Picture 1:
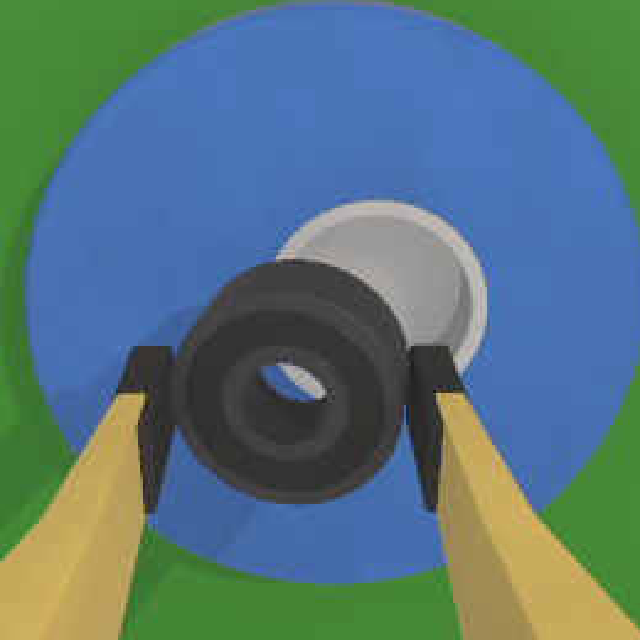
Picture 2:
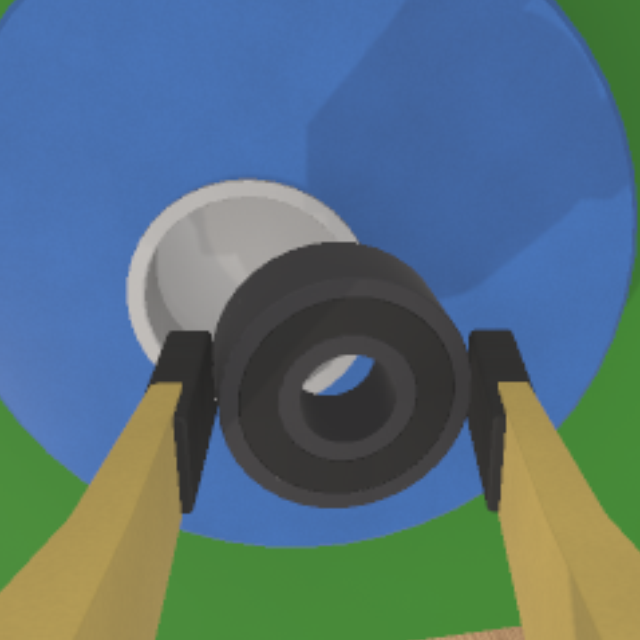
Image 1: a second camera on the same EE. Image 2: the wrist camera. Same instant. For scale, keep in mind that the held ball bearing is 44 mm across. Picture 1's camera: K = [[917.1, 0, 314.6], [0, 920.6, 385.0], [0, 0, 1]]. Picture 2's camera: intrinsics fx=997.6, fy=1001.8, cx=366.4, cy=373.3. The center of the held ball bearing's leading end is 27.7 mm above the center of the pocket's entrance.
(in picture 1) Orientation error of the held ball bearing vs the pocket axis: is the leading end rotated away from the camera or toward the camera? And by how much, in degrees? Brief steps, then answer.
Leading end at [300, 364]
10 mm back along its center line: [291, 386]
If it were straight, that would be at [299, 386]
The difference has a component of 0.3 px toward the camera
At about 4.69 px/mm, that's 0.3 / 4.69 = 0.1 mm
Its rear end leans asin(0.1 / 10) = 1° that way, so its leading end points away from the camera
Answer: away, 1°

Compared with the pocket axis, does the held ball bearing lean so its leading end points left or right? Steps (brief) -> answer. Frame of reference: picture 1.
Leading end at [300, 364]
10 mm back along its center line: [291, 386]
If it were straight, that would be at [299, 386]
The difference has a component of 7.5 px left
At about 5.21 px/mm, that's 7.5 / 5.21 = 1.4 mm
Its rear end leans asin(1.4 / 10) = 8° that way, so its leading end points right
Answer: right
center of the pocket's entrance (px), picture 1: [374, 312]
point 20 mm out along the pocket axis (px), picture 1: [378, 348]
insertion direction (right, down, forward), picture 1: [0.01, -0.44, 0.90]
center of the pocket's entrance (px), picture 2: [251, 301]
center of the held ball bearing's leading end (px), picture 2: [331, 355]
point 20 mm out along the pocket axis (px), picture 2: [246, 341]
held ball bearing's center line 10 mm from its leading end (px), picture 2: [340, 379]
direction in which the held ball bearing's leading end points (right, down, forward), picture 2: [-0.20, -0.43, 0.88]
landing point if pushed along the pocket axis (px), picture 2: [328, 299]
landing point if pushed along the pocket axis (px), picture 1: [304, 312]
